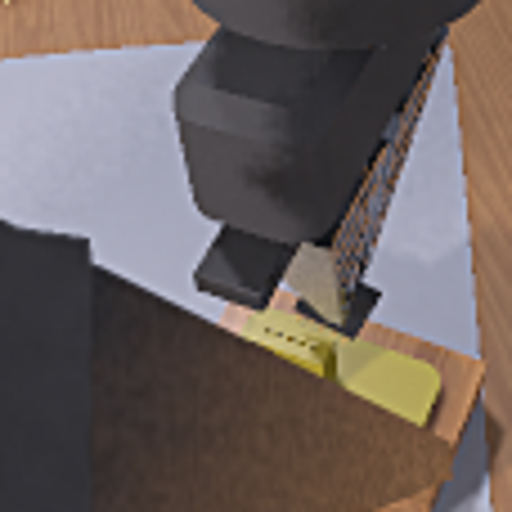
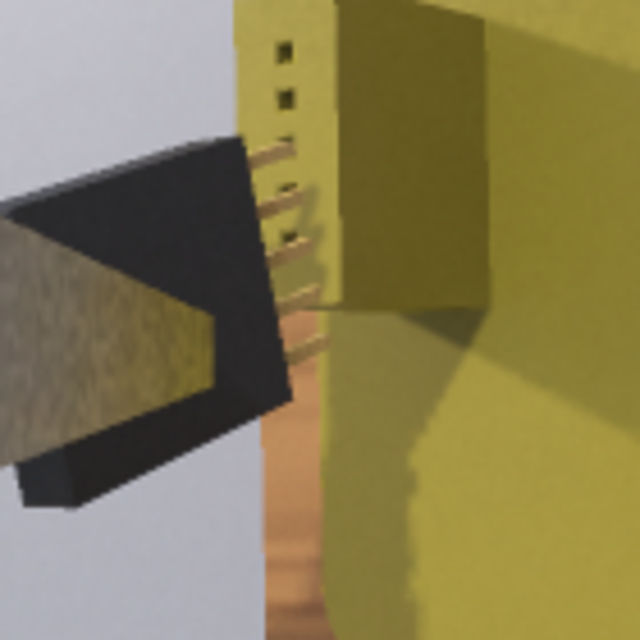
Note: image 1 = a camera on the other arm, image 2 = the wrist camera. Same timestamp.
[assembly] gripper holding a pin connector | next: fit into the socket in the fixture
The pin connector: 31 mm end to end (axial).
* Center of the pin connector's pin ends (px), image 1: (320, 330)
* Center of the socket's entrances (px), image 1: (291, 338)
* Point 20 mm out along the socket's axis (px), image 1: (286, 300)
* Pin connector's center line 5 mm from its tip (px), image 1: (324, 323)
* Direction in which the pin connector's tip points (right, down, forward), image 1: [-0.25, 0.25, 0.93]
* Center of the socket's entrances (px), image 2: (286, 148)
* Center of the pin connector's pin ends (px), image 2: (307, 245)
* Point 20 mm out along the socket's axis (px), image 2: (104, 123)
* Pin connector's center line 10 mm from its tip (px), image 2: (222, 279)
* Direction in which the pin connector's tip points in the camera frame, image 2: [0.65, -0.29, 0.70]
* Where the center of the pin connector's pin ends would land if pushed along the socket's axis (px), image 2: (333, 247)
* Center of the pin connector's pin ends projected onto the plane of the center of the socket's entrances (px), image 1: (321, 336)
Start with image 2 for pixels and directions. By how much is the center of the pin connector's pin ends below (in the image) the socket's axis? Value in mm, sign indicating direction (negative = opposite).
6.8
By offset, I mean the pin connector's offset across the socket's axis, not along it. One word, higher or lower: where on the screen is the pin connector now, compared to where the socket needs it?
lower
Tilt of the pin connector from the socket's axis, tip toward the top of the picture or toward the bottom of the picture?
Up
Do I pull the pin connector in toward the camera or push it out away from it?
Push it out away from the camera, 5.3 mm.
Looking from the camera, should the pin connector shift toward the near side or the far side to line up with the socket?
Far side
